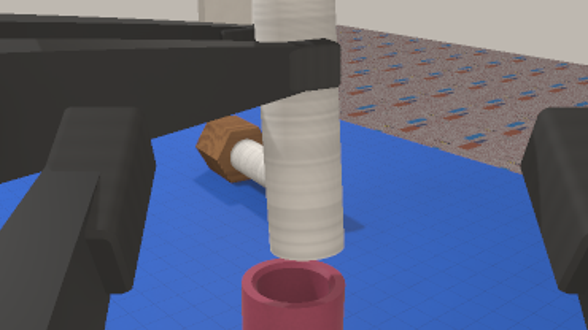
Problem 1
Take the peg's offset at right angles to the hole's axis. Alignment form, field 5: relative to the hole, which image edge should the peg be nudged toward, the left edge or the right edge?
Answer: Left edge
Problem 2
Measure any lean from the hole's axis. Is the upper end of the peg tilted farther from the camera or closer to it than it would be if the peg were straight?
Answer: farther
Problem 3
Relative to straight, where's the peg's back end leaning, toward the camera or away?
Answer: It's leaning away from the camera.
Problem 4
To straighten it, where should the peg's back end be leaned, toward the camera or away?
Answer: It should be leaned toward the camera.
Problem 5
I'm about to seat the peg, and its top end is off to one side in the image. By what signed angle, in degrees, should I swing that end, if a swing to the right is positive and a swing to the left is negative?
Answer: 4°
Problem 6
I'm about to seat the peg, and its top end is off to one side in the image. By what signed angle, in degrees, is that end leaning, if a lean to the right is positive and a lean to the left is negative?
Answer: -4°
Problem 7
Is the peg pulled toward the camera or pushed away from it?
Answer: pulled
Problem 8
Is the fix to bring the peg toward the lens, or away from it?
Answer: Away from the lens, 1 mm.
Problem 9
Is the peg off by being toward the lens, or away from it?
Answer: Toward the lens, 1 mm.
